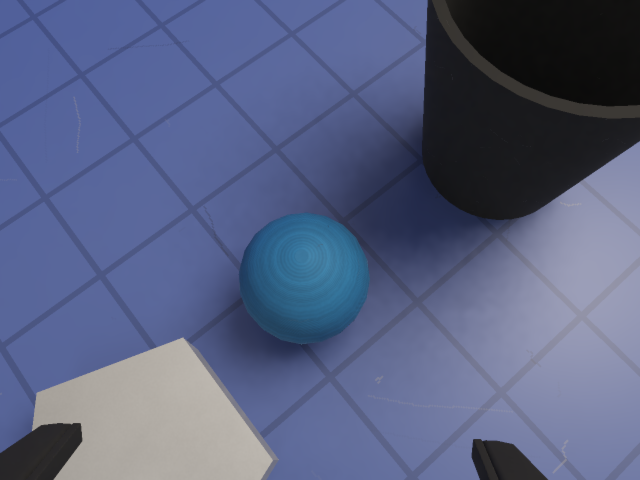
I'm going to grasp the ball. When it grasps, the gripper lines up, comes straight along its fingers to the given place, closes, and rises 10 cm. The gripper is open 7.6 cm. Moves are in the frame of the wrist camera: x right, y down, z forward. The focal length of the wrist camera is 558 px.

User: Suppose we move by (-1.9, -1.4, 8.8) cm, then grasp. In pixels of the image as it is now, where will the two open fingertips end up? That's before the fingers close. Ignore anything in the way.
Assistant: (135, 305) and (349, 312)

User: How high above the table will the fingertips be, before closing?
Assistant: 1.7 cm

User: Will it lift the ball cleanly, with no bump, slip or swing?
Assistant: No

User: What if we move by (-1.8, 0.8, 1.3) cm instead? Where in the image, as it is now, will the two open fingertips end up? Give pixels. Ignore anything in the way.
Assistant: (26, 446) and (372, 460)
